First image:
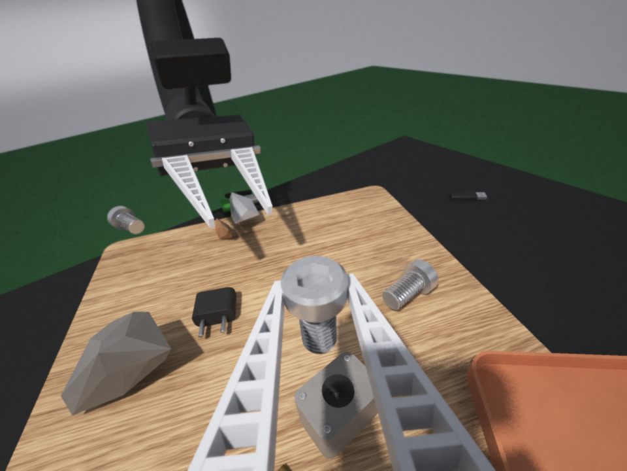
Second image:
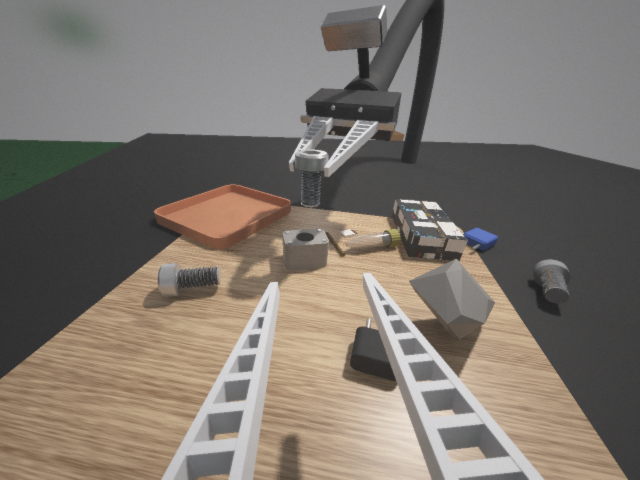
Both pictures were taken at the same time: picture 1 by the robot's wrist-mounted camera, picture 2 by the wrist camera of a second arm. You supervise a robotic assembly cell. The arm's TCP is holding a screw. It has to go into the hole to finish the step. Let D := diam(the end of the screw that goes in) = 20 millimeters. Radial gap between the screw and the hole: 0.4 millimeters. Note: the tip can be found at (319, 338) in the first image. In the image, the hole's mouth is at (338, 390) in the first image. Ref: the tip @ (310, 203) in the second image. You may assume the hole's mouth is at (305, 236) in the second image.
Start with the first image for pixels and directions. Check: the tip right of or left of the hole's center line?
Left
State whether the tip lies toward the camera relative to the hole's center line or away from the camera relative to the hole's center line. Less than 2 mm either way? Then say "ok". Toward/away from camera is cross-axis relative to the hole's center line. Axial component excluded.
Away
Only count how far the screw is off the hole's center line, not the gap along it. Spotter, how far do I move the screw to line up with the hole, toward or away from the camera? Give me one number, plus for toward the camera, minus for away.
+8.3 mm
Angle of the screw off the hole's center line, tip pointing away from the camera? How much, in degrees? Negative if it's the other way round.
0
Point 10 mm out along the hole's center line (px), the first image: (337, 382)
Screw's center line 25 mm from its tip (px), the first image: (317, 310)
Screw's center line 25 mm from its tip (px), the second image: (311, 179)
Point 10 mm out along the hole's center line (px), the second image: (305, 229)
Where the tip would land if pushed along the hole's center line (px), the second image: (308, 241)
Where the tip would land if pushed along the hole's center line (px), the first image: (324, 378)
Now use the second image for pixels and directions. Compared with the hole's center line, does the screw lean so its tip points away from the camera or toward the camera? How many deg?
1° toward
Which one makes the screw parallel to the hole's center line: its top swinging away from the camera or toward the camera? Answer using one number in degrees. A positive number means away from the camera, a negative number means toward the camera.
-1
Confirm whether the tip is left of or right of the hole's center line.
Right
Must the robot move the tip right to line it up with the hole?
No
